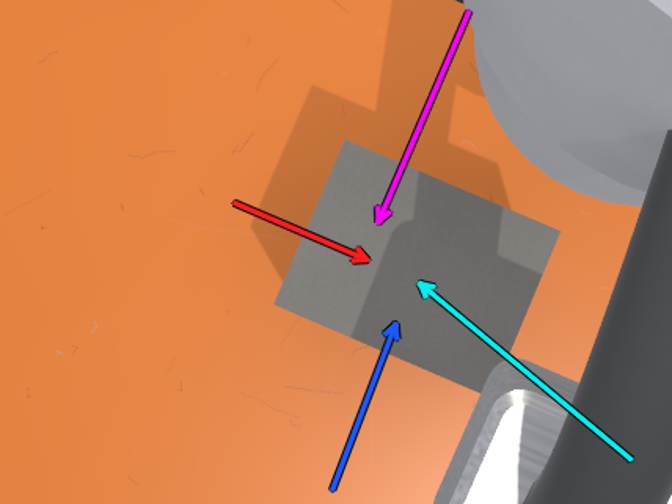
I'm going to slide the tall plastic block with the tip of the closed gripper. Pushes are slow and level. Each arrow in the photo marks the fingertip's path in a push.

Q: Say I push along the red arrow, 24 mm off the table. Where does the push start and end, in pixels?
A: From (234, 203) to (367, 259)

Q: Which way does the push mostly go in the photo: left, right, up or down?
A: right

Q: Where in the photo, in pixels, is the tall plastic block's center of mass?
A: (414, 276)

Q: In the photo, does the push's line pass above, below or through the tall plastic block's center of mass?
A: Through it

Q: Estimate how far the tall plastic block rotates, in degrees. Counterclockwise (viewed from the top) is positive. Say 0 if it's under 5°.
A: 0
